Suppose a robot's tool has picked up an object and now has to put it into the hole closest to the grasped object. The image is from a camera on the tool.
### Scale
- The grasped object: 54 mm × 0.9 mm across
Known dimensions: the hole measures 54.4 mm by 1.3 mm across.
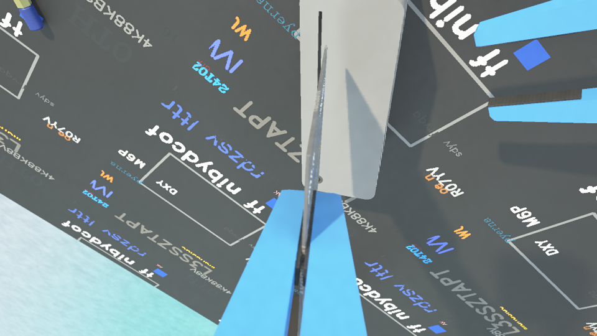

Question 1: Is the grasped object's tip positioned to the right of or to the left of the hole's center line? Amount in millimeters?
6.8 mm right
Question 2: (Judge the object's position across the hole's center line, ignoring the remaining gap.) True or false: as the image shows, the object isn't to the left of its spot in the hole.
True
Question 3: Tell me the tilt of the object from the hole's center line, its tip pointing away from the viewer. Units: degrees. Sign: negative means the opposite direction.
18
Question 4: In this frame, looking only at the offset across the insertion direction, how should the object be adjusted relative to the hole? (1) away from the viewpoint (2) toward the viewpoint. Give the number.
2
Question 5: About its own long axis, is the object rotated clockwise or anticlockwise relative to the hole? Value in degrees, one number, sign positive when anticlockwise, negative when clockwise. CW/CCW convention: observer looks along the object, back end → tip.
0
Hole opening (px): (319, 74)
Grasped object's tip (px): (321, 115)
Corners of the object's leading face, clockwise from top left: (324, 48), (327, 49), (319, 173), (317, 172)
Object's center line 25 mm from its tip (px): (318, 143)
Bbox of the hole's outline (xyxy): [316, 13, 322, 124]
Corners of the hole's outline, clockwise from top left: (318, 13), (322, 14), (319, 124), (316, 124)
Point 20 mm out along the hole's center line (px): (307, 103)
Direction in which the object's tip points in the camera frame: [0.09, -0.50, 0.86]
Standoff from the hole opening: 19.9 mm
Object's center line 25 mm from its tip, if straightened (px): (306, 158)
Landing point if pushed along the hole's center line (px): (332, 86)
